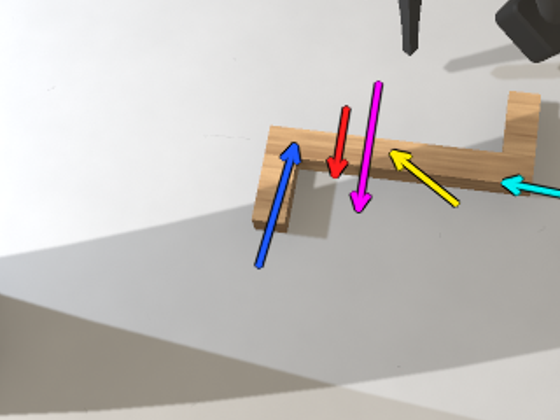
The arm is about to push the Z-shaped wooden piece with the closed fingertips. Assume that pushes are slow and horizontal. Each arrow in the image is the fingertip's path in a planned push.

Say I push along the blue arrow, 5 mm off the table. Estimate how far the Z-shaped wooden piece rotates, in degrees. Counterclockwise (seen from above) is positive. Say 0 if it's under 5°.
-26
